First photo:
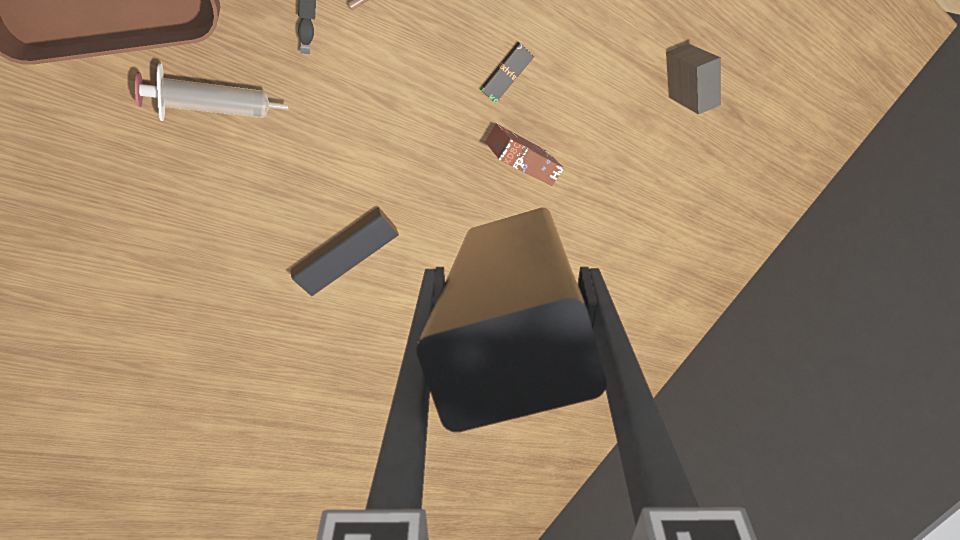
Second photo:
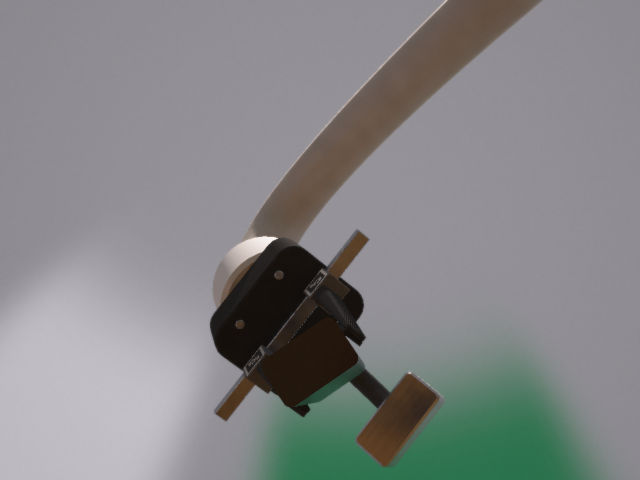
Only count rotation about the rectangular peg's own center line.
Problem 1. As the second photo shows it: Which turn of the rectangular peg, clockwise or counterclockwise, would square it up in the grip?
counterclockwise

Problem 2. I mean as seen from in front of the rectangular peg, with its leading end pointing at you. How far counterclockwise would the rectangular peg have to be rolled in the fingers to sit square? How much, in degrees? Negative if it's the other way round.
17

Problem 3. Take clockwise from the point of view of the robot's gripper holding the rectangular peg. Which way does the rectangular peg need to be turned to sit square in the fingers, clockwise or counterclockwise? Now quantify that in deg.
17 degrees clockwise

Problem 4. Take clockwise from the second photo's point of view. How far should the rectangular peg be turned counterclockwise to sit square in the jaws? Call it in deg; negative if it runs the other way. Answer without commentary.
17
